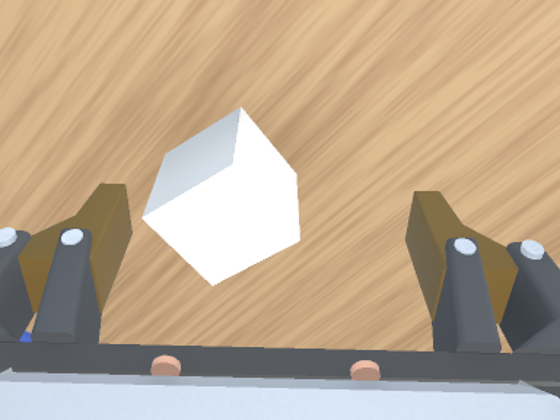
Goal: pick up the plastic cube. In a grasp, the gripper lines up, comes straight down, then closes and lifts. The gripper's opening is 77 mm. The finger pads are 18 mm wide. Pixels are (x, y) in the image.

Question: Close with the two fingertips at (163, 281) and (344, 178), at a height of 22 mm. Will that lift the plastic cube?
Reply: Yes.
